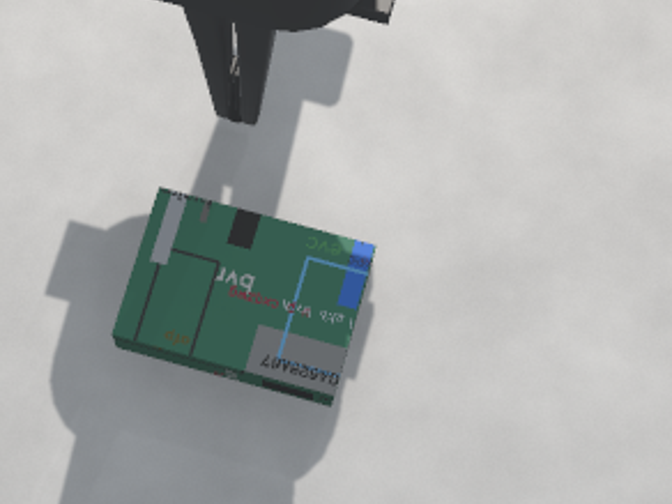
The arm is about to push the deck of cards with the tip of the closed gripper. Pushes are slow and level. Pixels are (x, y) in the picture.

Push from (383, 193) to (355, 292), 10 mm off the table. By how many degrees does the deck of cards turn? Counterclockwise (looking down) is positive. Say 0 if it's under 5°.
-18
